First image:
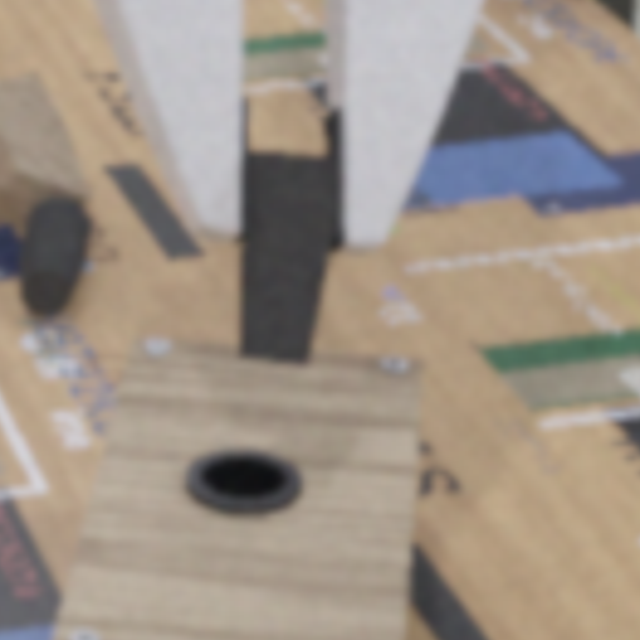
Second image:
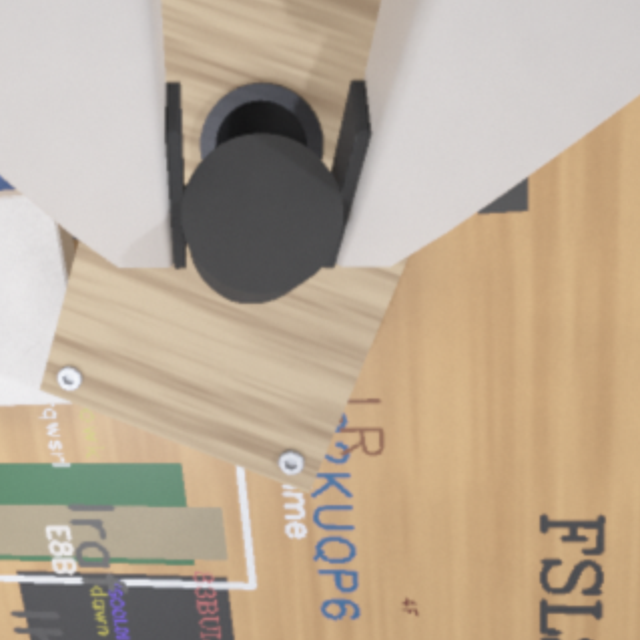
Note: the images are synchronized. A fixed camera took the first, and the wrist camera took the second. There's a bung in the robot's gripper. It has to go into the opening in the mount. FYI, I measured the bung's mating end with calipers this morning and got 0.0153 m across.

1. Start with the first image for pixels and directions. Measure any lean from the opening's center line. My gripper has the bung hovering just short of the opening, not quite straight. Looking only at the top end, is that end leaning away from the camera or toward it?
Away from the camera.
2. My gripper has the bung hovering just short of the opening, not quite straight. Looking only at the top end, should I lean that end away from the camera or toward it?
Toward the camera.
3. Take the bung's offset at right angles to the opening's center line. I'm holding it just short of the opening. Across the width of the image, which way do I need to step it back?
To the left.
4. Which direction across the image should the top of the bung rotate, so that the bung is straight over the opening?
Left
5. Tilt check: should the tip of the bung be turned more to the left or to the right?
right
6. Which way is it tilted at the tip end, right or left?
left
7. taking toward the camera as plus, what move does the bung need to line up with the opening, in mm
-10 mm
